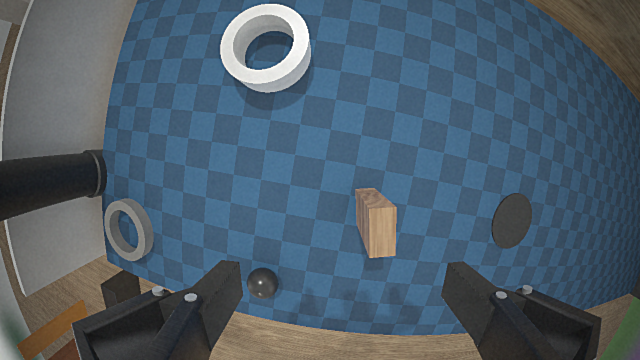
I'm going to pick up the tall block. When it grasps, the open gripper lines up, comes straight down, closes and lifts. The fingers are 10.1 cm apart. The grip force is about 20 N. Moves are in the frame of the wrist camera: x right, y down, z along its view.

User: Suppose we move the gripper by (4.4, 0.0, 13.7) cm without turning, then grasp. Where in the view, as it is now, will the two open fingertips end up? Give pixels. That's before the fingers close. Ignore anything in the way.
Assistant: (325, 228) and (421, 228)

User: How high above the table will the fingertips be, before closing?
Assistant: 8.3 cm

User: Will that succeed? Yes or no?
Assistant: Yes
